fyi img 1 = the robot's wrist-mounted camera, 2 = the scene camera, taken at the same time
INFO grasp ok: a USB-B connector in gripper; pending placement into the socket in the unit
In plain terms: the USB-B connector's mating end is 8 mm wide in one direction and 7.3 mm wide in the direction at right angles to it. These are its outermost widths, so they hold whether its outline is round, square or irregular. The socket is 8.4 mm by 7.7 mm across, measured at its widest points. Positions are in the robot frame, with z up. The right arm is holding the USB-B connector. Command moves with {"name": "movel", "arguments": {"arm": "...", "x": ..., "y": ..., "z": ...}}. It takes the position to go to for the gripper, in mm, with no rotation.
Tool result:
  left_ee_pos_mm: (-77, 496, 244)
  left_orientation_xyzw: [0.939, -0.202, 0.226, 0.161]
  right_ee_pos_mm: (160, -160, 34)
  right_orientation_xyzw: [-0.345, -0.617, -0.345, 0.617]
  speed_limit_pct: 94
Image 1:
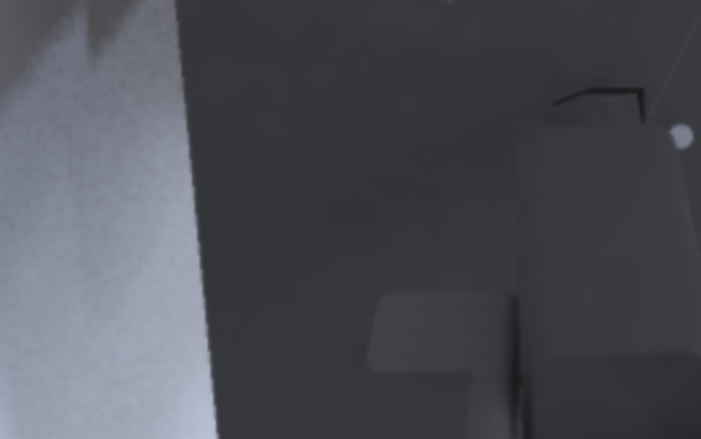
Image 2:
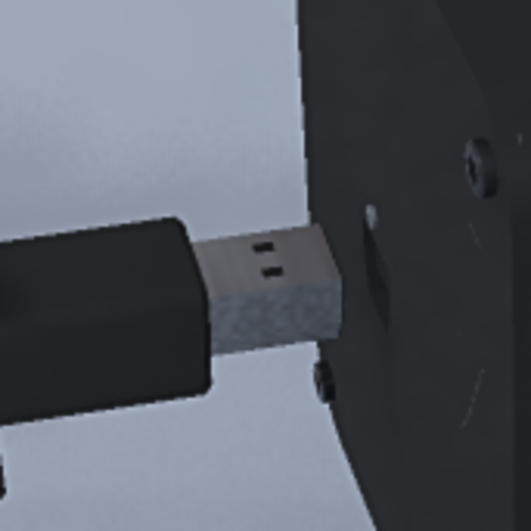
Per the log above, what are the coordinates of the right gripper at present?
(160, -160, 34)
